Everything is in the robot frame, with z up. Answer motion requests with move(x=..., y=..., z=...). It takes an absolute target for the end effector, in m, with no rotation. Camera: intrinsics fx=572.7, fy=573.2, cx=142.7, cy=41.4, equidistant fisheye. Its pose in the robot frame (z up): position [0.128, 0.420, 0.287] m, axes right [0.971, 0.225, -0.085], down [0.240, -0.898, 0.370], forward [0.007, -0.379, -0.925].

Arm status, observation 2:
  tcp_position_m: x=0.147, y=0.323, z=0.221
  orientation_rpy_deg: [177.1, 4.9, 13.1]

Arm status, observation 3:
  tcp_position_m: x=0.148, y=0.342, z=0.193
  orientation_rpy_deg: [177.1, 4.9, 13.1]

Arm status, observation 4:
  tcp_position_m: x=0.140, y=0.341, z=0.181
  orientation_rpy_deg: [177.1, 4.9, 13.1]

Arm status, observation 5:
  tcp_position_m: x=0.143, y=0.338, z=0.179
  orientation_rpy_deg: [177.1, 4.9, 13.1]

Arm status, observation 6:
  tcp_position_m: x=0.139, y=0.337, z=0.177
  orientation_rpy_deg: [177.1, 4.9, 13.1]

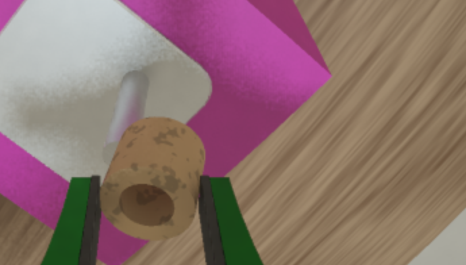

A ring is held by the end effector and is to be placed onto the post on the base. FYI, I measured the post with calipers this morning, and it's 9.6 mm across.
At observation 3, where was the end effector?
x=0.148, y=0.342, z=0.193

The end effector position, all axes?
x=0.139, y=0.337, z=0.177

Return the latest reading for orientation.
[177.1, 4.9, 13.1]

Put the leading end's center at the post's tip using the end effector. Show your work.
Now at x=0.139, y=0.337, z=0.177
Move by x=-0.010, y=-0.008, z=-0.006
x: 0.139 - 0.010 = 0.129
y: 0.337 - 0.008 = 0.329
z: 0.177 - 0.006 = 0.171
=> move(x=0.129, y=0.329, z=0.171)
